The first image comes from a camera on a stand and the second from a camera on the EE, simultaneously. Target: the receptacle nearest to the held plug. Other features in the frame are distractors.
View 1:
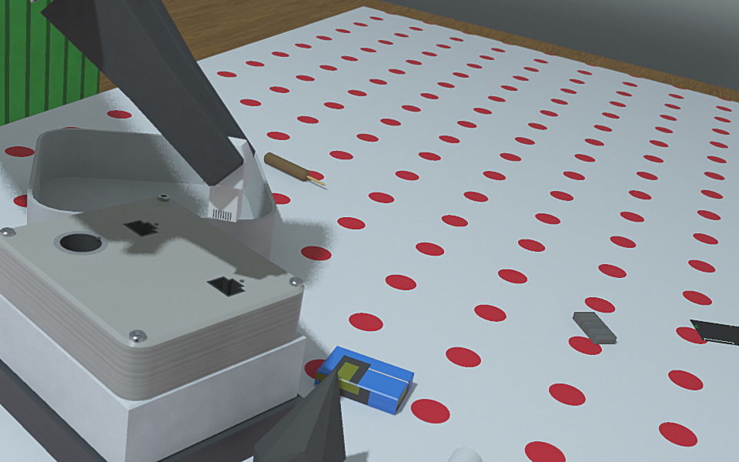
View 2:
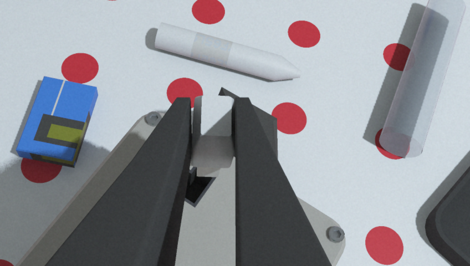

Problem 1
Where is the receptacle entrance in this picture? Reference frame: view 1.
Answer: x=225, y=286

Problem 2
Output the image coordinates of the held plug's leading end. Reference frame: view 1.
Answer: x=224, y=217

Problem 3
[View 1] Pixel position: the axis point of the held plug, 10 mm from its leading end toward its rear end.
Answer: x=226, y=193

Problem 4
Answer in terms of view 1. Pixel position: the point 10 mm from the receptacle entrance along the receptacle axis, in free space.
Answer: x=228, y=265

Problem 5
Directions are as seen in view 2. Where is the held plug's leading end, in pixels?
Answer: x=207, y=159

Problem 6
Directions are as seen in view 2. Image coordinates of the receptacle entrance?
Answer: x=195, y=185

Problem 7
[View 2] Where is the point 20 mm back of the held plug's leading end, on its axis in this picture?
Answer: x=212, y=134

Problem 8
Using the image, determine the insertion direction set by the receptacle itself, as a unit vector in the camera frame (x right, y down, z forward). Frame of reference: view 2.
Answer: [-0.12, 0.44, 0.89]

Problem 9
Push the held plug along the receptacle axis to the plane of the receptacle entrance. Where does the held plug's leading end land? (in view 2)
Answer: x=200, y=194

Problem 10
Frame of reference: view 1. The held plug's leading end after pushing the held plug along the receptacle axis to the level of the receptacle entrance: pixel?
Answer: x=216, y=286

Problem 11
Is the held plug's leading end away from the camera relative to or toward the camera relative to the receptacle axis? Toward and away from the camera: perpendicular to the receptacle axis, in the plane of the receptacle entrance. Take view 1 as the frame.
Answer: Toward

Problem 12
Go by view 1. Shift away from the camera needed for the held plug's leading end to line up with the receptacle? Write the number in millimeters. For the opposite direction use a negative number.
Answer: 1.1

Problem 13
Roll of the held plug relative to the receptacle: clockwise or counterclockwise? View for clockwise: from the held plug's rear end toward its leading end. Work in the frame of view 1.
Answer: Counterclockwise

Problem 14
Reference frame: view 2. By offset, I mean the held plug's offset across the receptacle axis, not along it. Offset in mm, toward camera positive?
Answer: 3.1 mm

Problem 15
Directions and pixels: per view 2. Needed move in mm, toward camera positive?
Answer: -3.1 mm

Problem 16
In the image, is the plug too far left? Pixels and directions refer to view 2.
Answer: No
